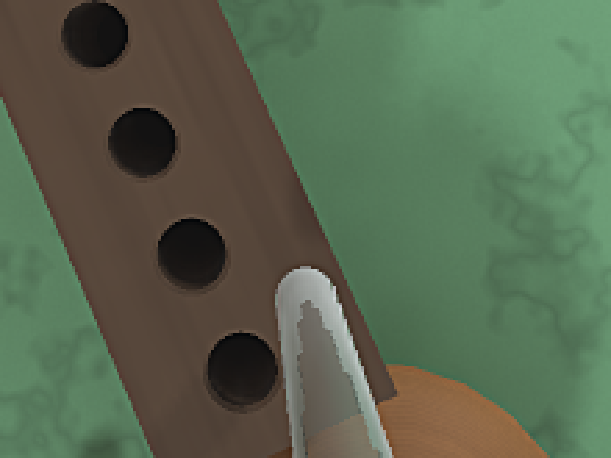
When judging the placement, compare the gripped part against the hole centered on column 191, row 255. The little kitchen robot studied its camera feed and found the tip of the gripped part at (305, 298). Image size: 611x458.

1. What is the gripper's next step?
Move the gripped part 15.5 mm to the left and 4.3 mm toward the top of the picture. Then push it straight in.
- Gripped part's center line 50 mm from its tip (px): (339, 446)
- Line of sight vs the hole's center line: 11°
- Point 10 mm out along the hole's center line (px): (189, 270)
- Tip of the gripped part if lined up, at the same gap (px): (189, 263)
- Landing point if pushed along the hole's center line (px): (302, 287)
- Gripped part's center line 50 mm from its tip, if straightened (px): (349, 434)
